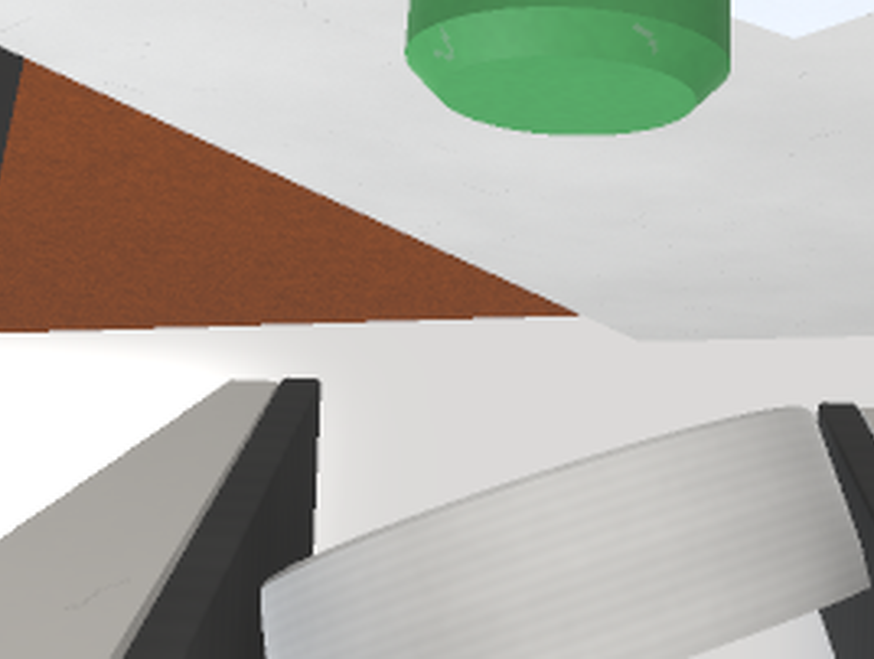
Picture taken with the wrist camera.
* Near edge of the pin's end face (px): (568, 56)

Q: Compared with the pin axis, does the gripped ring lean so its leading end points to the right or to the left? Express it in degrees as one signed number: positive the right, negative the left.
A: -19.2
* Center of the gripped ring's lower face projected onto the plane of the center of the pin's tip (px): (558, 98)

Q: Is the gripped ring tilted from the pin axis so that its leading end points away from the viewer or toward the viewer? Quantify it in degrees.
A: 1.3 degrees away
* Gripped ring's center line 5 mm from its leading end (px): (569, 603)
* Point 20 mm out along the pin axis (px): (550, 471)
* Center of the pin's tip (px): (566, 99)
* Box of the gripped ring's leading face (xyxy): [255, 404, 809, 591]
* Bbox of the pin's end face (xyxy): [437, 56, 695, 135]
